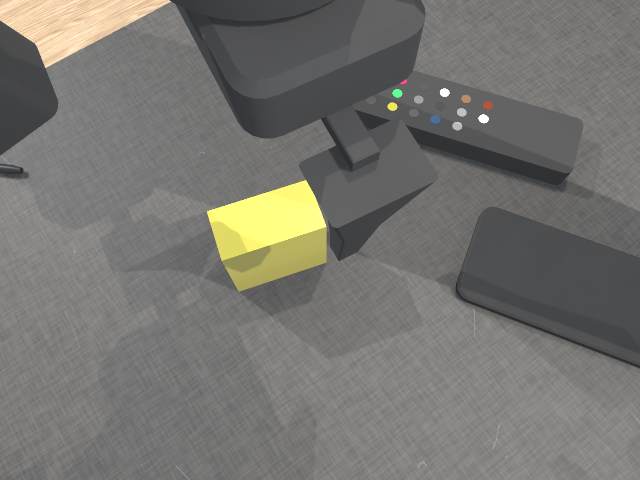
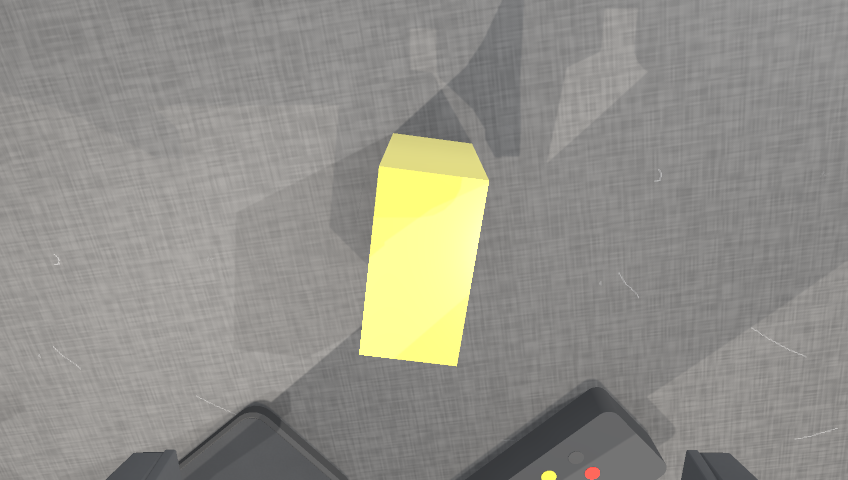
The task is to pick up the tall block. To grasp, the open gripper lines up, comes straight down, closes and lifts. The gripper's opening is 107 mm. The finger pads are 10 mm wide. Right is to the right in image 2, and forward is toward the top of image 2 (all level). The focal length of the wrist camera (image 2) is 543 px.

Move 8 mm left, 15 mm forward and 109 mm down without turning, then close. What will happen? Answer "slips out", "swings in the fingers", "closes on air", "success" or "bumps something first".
success

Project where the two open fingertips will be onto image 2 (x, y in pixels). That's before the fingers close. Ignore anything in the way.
(272, 236) and (544, 235)

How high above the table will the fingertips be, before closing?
18 mm
